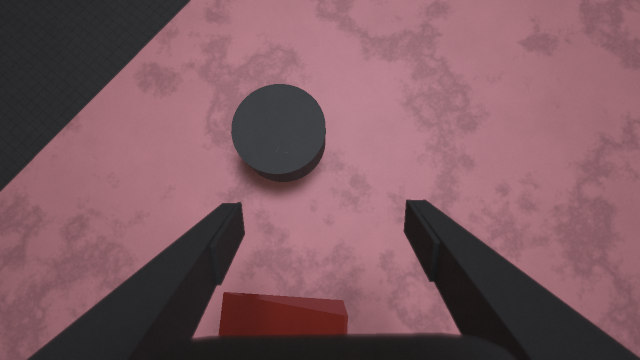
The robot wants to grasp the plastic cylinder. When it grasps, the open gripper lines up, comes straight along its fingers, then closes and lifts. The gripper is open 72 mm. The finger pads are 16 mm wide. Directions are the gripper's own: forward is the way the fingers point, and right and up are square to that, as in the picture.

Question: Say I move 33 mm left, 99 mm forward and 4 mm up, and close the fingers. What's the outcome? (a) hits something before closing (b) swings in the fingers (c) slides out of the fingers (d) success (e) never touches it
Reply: d
